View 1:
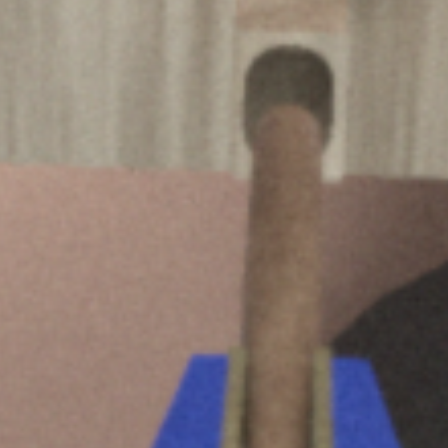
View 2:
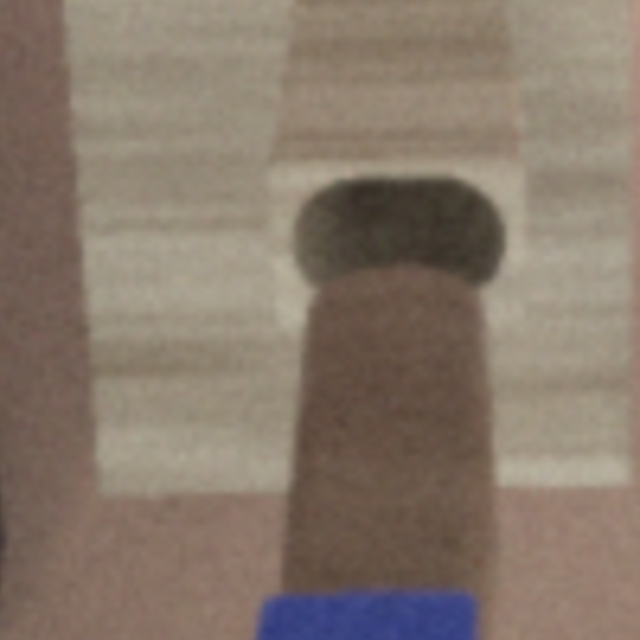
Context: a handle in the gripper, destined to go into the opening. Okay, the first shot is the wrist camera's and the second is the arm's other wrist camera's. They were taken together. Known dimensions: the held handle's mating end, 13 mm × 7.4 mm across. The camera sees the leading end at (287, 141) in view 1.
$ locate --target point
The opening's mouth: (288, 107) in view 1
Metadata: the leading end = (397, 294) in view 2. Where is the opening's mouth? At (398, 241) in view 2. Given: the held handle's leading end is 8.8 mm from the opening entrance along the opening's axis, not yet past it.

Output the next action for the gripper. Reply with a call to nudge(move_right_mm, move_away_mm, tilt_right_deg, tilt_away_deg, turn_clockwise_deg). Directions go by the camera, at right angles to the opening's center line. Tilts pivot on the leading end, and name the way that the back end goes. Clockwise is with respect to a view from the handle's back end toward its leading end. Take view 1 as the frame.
nudge(0.0, 0.0, 0, 0, 0)

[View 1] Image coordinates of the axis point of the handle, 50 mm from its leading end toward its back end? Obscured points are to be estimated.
(278, 411)

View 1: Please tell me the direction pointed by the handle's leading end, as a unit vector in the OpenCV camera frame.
[0.01, -0.30, 0.95]

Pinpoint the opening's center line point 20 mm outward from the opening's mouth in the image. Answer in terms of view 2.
(395, 369)

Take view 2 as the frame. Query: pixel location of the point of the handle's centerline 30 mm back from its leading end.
(391, 519)

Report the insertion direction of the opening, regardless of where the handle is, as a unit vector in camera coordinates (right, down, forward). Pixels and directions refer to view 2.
[0.01, -0.30, 0.95]

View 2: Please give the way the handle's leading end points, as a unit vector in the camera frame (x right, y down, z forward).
[0.01, -0.30, 0.95]

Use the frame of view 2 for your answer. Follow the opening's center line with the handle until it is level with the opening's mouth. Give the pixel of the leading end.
(398, 241)

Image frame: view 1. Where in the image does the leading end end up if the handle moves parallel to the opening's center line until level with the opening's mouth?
(288, 107)
